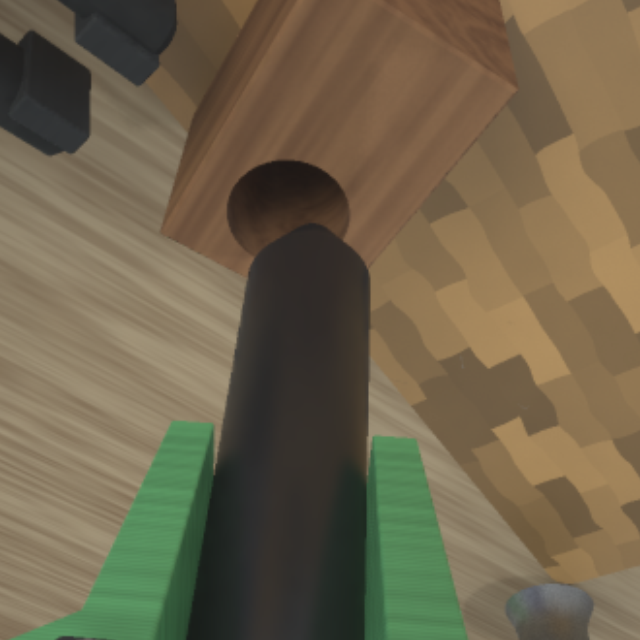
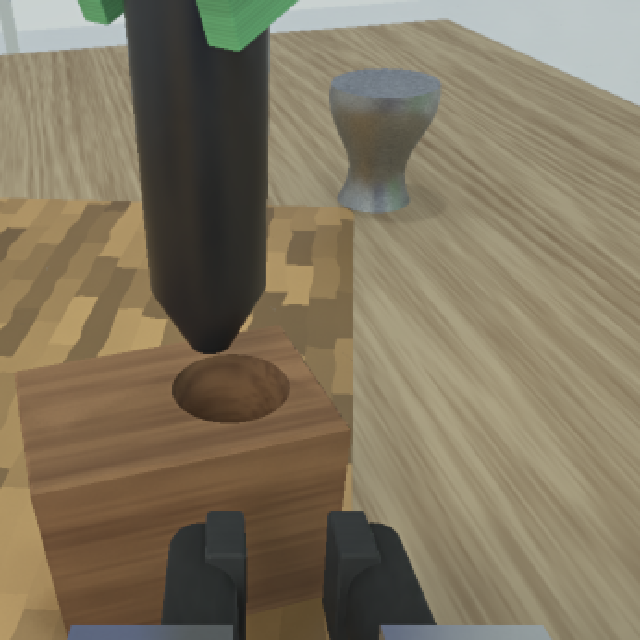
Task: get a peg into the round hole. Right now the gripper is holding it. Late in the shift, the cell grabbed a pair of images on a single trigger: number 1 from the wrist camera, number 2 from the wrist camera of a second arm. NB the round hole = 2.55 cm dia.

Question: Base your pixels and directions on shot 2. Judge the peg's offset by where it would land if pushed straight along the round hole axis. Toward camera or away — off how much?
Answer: 3.9 mm away from the camera.

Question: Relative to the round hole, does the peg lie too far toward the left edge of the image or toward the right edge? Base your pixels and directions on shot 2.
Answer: It lies too far toward the left edge.

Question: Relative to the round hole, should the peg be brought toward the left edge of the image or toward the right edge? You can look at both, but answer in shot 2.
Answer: It should be brought toward the right edge.

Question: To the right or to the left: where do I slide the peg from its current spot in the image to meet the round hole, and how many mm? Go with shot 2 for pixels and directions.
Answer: To the right, 4.0 mm
